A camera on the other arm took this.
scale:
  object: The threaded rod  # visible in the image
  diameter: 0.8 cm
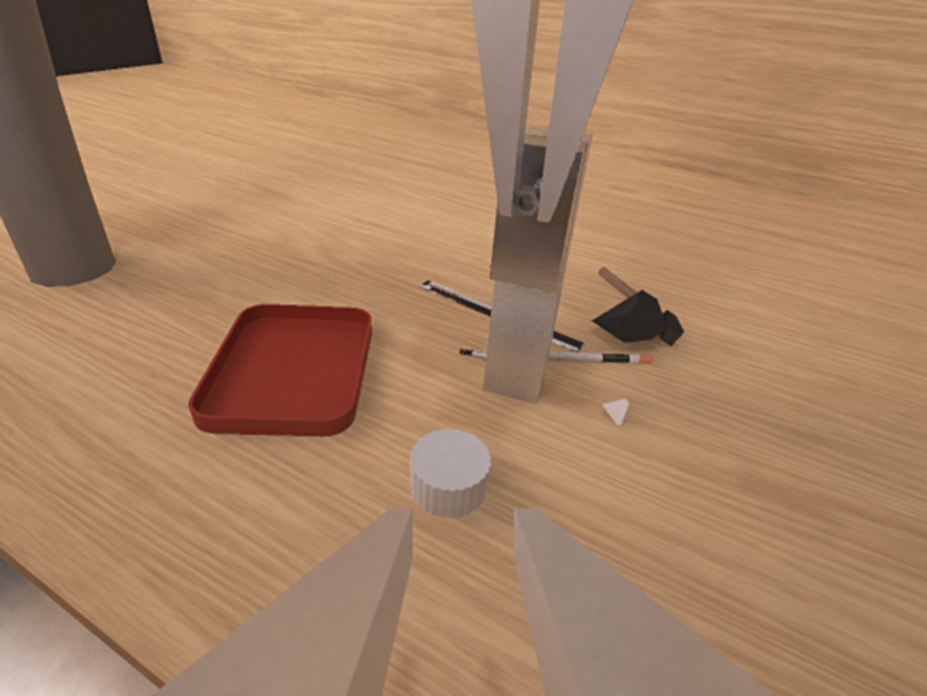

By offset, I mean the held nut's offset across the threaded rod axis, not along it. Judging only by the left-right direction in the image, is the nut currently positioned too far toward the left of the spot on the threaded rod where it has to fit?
Yes
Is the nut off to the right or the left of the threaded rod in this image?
The left
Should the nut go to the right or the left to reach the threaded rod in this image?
The right
